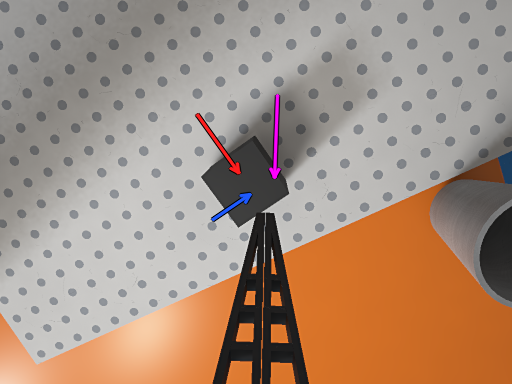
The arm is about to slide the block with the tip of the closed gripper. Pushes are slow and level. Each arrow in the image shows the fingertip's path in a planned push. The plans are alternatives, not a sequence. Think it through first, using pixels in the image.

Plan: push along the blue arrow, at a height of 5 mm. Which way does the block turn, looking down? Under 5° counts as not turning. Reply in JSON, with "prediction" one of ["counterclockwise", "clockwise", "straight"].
Center of mass: [247, 178]
Path: [213, 219] to [249, 194]
Looking along the push, its line passes 15 mm right of the center of mass.
Pushing on the right turns it counterclockwise.
Answer: {"prediction": "counterclockwise"}

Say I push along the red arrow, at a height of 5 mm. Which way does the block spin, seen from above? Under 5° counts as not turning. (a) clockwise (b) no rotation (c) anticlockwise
Center of mass: [247, 178]
Path: [197, 115] to [238, 172]
Looking along the push, its line passes 6 mm right of the center of mass.
Pushing on the right turns it counterclockwise.
Answer: c
